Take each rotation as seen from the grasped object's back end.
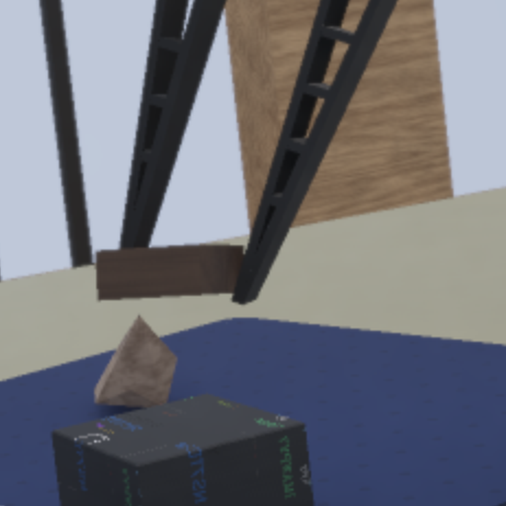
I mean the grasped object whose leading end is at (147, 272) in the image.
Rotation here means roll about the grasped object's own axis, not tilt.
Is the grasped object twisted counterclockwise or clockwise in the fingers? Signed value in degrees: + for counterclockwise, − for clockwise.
-23
